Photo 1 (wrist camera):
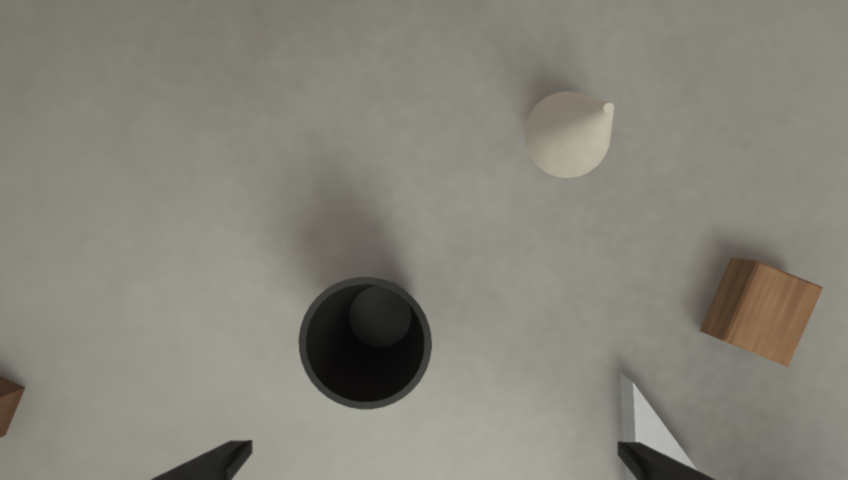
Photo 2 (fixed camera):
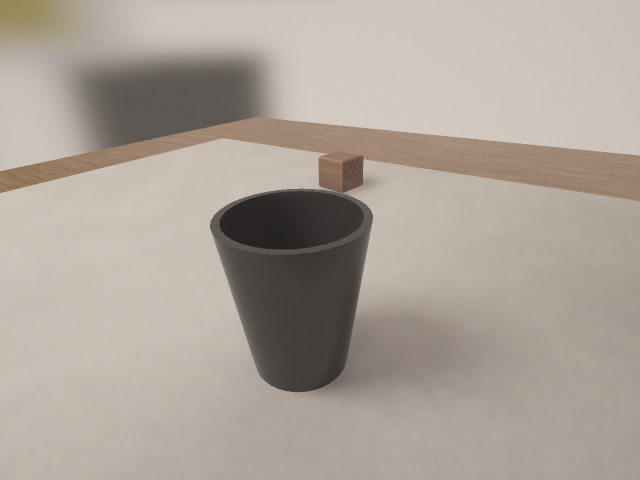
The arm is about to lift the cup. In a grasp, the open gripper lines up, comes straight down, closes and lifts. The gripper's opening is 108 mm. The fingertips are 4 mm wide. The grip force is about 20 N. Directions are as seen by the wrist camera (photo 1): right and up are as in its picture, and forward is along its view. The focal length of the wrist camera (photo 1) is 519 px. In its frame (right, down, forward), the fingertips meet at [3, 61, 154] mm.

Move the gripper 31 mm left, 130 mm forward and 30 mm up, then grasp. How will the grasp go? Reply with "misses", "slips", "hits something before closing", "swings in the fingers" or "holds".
holds
